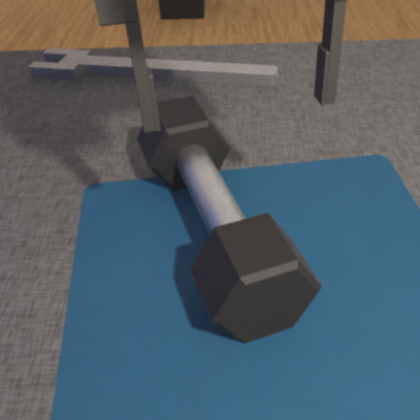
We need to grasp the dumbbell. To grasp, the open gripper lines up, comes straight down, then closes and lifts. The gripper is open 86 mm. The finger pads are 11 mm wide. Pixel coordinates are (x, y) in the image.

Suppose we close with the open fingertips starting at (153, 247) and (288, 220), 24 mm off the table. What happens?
It swings in the fingers, since they grip too far from its center of mass.
